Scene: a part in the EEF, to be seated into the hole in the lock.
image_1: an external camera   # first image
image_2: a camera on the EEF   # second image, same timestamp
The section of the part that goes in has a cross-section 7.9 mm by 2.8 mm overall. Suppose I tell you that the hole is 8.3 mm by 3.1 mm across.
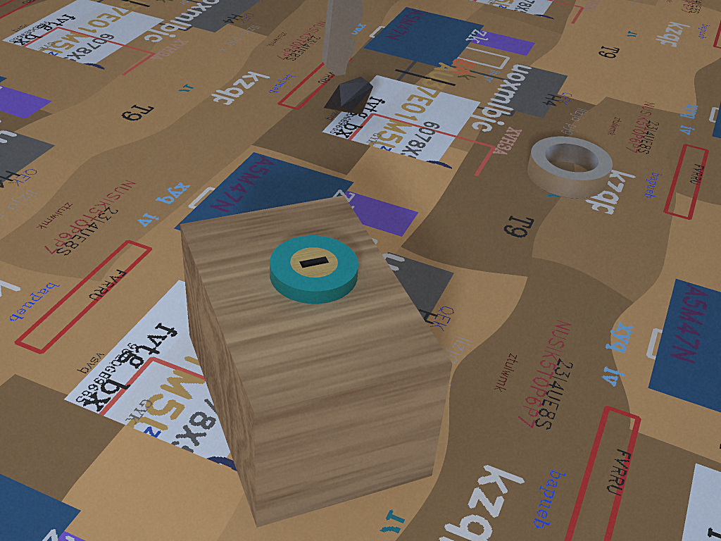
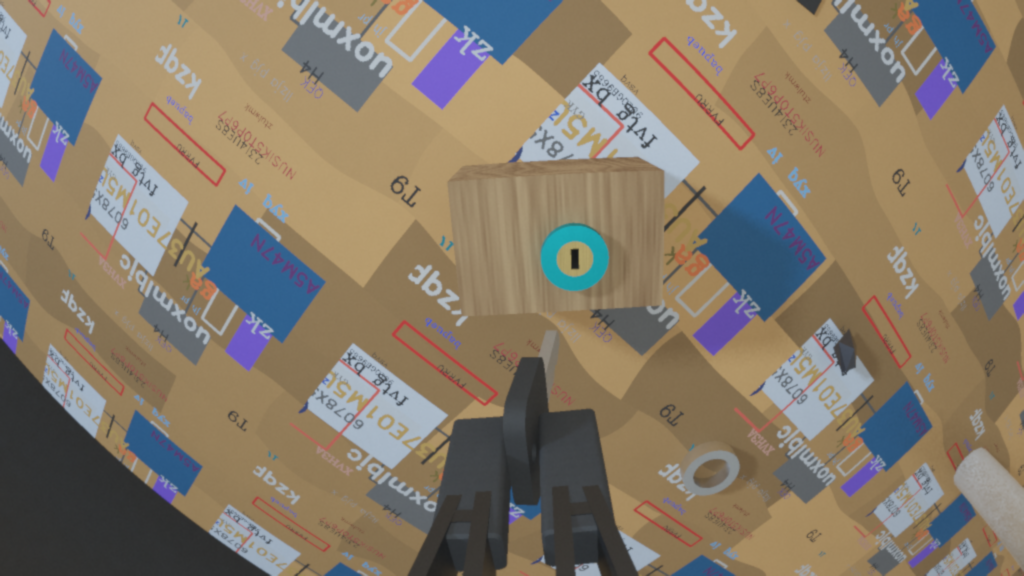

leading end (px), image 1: (338, 71)
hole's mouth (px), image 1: (314, 262)
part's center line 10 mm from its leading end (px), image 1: (342, 35)
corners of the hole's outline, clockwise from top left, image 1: (299, 261), (325, 256), (329, 262), (302, 268)
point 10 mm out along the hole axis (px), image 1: (315, 235)
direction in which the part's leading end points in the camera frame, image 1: [-0.12, 0.66, 0.74]
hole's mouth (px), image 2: (574, 259)
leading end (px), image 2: (554, 339)
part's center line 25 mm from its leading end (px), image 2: (540, 390)
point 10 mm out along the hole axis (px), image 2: (577, 267)
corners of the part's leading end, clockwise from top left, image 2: (548, 335), (559, 335), (559, 343), (549, 343)
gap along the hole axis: 66.8 mm
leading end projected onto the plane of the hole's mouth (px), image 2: (545, 261)
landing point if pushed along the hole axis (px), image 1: (327, 285)
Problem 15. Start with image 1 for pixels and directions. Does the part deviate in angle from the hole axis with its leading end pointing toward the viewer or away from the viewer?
away
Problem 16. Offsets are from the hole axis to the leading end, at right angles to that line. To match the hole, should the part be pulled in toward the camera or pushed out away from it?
Pushed out
